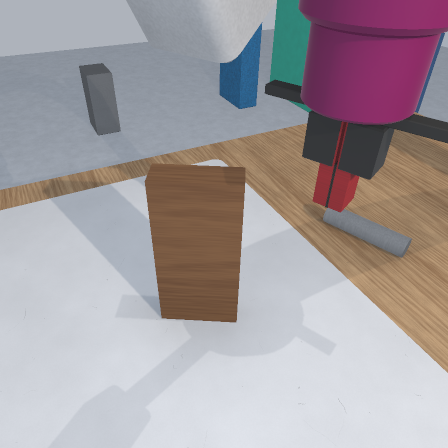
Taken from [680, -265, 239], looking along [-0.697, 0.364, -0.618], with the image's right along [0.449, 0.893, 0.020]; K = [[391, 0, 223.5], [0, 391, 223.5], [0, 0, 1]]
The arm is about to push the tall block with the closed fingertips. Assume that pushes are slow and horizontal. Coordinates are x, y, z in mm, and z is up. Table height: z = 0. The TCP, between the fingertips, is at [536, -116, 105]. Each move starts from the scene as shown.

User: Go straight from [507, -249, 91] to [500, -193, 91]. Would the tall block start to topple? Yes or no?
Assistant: Yes

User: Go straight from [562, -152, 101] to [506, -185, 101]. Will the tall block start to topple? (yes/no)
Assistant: yes

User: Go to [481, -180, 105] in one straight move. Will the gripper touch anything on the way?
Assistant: Yes

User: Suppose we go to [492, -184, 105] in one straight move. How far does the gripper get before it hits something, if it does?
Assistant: About 37 mm

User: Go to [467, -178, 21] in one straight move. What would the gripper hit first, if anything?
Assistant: The tall block
